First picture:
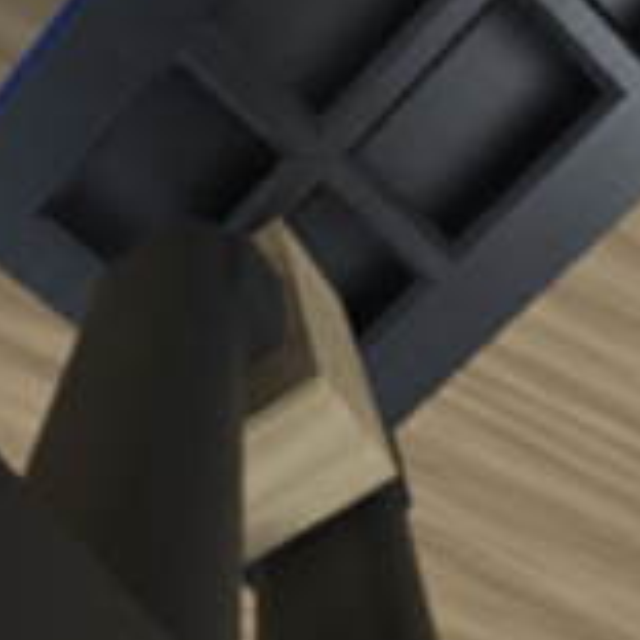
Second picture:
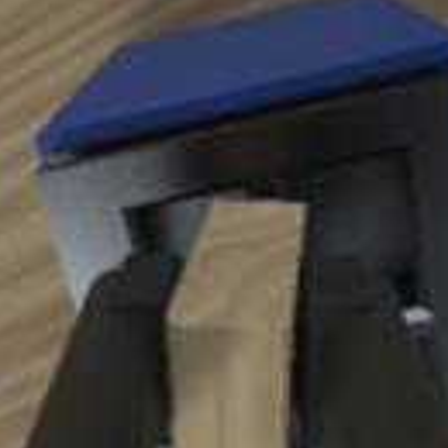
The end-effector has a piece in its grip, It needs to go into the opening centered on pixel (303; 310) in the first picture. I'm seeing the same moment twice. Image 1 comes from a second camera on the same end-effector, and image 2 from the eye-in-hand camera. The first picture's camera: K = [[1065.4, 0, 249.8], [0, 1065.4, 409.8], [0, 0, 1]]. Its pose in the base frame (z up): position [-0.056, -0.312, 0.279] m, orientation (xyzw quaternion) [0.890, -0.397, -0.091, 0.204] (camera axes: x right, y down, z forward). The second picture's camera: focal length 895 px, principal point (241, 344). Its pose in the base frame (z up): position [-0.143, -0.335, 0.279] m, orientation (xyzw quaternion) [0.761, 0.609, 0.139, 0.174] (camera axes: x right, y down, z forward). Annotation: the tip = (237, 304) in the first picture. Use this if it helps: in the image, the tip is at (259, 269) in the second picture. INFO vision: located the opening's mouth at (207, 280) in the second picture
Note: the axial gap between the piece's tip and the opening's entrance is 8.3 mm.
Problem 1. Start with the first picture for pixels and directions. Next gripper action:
Swing the piece's rear end 4 degrees left and 4 degrees towards the camera, pivoting on its tip. Turn it 13 degrees counterclockwise, as seen from its rear end. Move the piece 9 mm right and 4 mm away from the camera. Then guide it straight in.
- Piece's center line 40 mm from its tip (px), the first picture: (260, 470)
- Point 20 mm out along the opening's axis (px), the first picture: (310, 367)
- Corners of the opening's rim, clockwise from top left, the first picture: (322, 194), (420, 283), (285, 415), (188, 336)
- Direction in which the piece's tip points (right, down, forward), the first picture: [-0.07, -0.50, 0.86]
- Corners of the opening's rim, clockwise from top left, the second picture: (132, 215), (244, 190), (278, 340), (174, 361)
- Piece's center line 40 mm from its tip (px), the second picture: (231, 394)
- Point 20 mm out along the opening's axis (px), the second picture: (203, 329)
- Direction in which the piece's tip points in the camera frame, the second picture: [0.10, -0.44, 0.89]
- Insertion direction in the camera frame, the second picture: [0.00, -0.44, 0.90]
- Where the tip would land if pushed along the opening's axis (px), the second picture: (258, 251)
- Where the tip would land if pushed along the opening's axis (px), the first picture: (238, 283)
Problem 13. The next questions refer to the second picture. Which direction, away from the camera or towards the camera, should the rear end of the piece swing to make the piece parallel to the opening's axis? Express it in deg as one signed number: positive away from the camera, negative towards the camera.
-1
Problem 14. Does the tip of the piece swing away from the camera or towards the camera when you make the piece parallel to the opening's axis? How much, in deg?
Away, 1 degree
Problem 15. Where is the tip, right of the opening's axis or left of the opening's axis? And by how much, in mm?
Right, 8 mm
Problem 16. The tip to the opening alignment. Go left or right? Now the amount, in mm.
Left, 8 mm
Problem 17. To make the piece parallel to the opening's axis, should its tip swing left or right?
Left
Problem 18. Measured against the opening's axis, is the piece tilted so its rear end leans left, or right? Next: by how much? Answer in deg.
Left, 6 degrees
